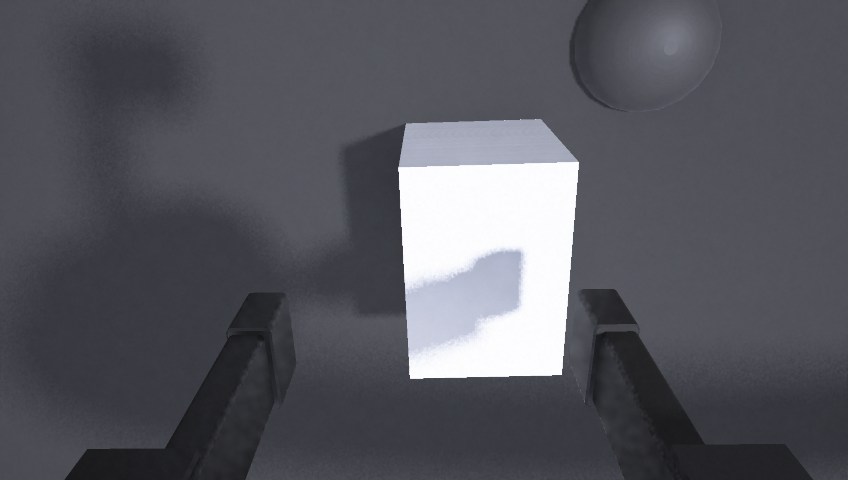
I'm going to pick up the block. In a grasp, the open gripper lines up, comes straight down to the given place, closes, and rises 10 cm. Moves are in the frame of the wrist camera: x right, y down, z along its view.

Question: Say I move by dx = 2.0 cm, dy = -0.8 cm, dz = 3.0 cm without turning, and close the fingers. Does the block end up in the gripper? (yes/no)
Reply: no

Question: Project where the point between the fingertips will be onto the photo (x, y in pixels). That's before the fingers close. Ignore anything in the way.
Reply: (496, 287)

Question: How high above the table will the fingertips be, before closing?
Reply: 6.7 cm
